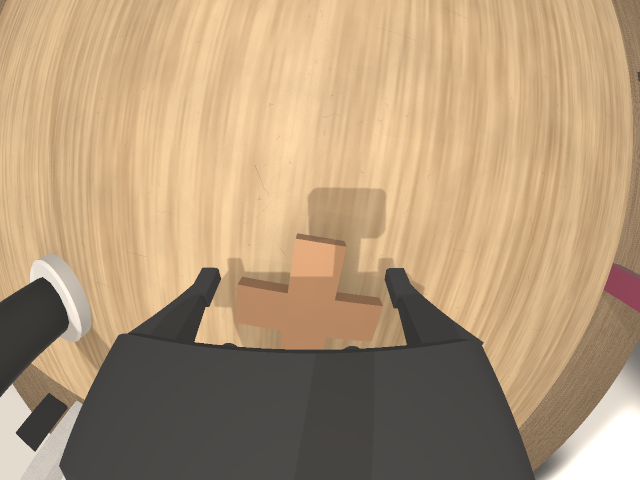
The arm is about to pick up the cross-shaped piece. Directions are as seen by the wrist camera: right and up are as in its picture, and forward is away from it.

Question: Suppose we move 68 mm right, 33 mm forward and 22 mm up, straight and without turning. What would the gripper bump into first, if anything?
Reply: The cross-shaped piece

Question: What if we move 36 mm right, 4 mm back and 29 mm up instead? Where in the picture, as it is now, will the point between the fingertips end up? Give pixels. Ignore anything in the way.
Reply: (375, 215)
